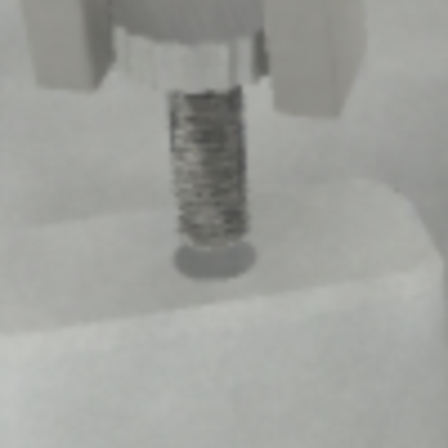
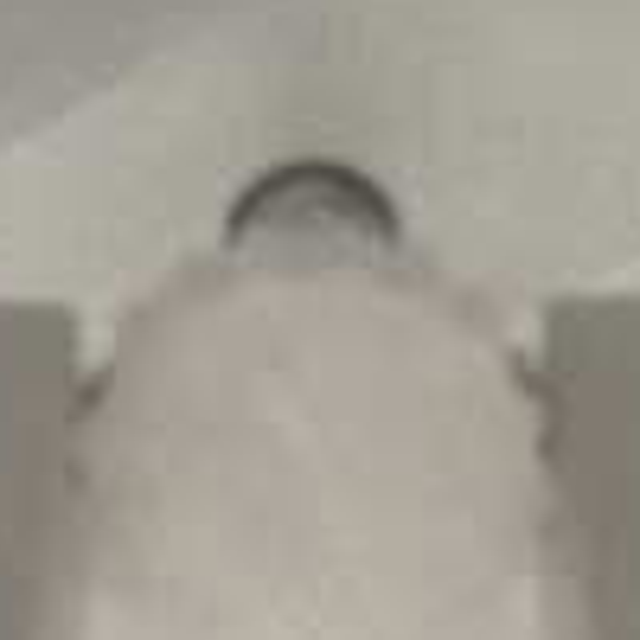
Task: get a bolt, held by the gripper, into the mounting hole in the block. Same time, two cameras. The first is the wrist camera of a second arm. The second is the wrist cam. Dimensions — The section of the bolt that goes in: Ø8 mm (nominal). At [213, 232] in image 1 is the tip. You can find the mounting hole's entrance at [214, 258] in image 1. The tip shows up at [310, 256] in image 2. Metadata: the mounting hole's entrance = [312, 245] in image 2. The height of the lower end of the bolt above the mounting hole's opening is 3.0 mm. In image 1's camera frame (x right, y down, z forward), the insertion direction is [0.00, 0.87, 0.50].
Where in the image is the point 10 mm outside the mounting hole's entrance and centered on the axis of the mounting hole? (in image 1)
[209, 178]
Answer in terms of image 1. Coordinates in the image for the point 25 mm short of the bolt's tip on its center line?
[200, 24]
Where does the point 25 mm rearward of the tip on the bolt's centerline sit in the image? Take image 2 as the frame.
[313, 472]
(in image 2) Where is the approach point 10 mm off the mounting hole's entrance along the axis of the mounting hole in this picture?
[314, 318]
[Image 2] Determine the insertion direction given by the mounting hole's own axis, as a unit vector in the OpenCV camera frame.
[-0.01, -0.46, 0.89]
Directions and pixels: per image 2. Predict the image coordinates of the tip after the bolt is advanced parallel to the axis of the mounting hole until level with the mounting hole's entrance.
[310, 236]
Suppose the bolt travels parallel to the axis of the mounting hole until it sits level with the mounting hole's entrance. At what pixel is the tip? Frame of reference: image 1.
[214, 255]
